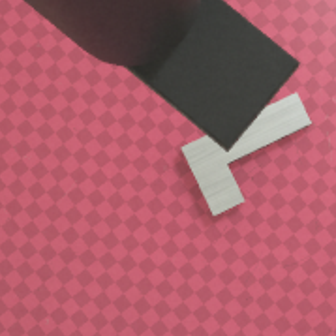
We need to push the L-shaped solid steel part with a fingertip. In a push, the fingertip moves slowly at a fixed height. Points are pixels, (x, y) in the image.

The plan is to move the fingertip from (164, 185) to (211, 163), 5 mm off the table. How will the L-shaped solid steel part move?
It slides along with almost no turn.
